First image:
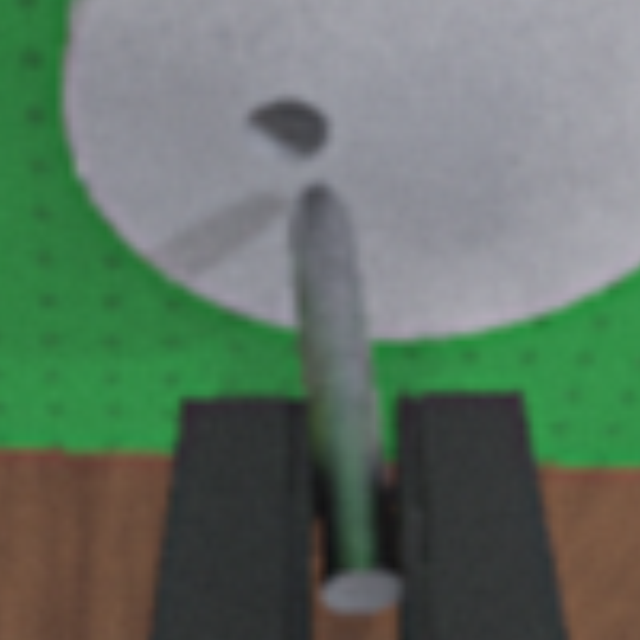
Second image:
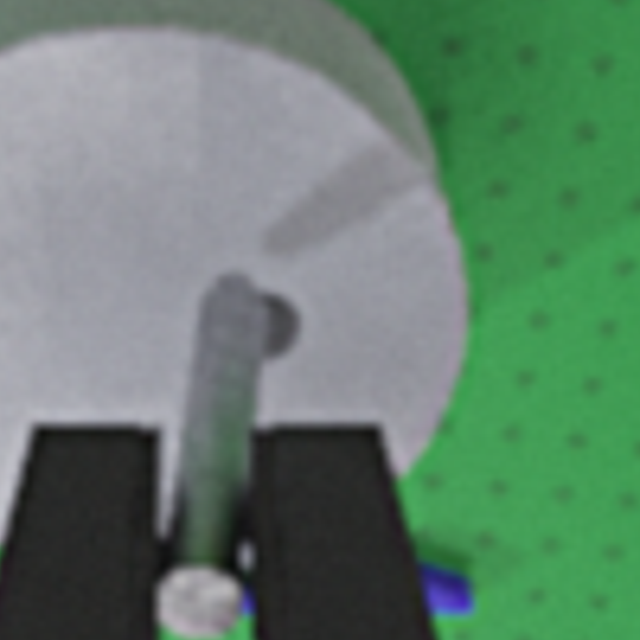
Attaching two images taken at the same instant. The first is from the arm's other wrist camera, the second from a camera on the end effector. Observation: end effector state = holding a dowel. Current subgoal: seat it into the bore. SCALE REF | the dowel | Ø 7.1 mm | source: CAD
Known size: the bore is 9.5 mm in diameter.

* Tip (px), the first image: (317, 198)
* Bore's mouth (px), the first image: (286, 132)
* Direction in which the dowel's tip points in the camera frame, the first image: [-0.08, -0.77, 0.64]
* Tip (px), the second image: (234, 289)
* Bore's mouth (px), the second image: (260, 326)
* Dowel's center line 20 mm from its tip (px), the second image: (222, 396)
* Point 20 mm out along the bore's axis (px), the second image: (263, 433)
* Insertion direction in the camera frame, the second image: [0.03, -0.42, 0.91]
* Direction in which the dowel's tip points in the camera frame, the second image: [0.08, -0.42, 0.90]
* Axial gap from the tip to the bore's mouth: 3 mm
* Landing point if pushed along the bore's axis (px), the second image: (234, 274)
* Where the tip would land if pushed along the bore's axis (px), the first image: (316, 177)

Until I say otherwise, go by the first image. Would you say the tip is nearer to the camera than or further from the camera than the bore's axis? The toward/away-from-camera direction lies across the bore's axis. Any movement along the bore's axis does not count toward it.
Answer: Further

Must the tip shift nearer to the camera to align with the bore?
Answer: Yes

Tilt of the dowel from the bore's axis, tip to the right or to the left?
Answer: Left

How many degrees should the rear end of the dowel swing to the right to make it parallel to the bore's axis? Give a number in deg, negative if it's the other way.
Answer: -3

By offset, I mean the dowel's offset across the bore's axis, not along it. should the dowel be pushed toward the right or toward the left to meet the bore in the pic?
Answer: toward the left

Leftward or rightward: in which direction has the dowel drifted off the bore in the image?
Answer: Rightward

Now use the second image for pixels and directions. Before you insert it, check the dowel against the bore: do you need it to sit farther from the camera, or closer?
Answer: Farther

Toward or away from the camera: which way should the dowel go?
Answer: Away from the camera
